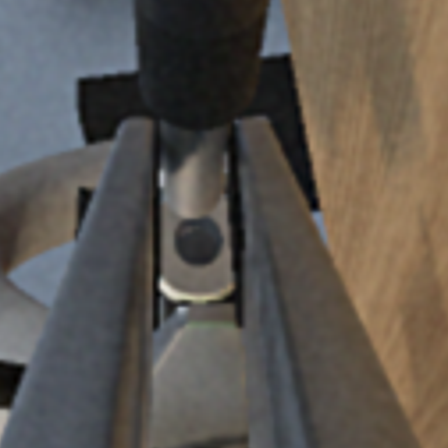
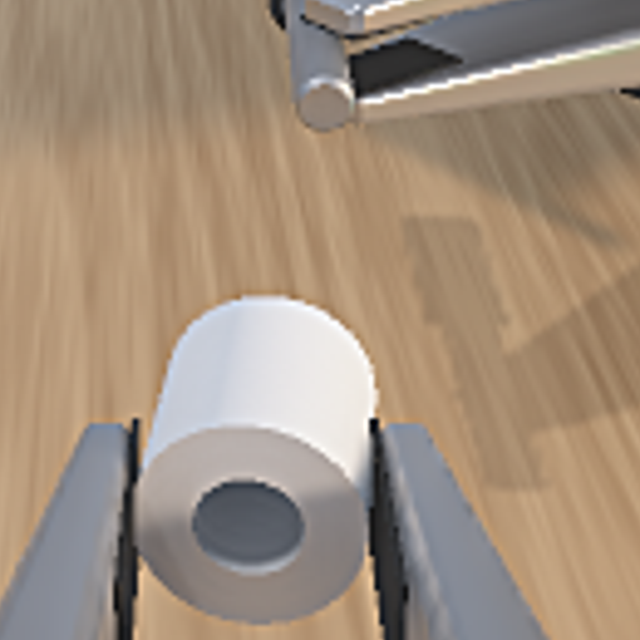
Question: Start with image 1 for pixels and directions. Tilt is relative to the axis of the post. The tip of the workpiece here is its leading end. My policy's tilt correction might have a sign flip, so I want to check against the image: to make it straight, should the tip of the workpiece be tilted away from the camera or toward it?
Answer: The tip should be tilted away from the camera.

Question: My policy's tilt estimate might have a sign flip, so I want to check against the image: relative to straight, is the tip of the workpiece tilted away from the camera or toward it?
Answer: The tip is tilted toward the camera.

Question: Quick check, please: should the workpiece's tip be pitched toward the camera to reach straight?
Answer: No

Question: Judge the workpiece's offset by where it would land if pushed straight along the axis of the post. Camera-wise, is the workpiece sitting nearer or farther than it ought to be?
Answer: farther

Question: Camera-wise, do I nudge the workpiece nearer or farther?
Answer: nearer

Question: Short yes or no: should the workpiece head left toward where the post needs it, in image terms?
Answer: Yes

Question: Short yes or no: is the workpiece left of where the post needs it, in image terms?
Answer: No

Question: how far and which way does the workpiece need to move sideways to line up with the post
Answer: 1 mm left
